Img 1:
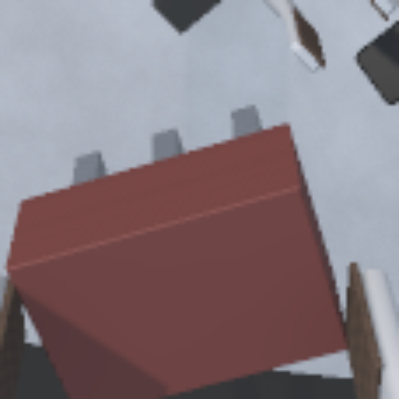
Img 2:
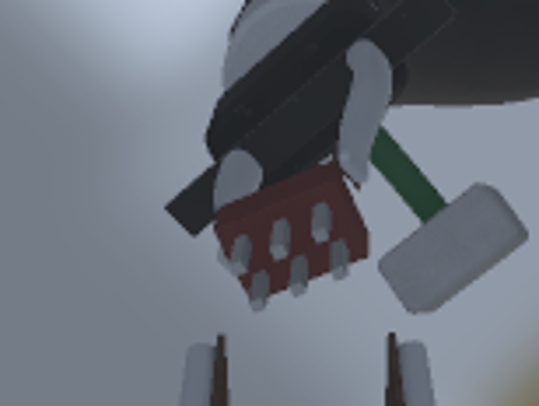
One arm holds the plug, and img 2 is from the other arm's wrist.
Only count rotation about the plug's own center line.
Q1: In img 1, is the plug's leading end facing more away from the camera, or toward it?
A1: away

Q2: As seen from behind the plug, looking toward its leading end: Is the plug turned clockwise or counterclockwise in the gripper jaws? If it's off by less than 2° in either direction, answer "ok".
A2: counterclockwise
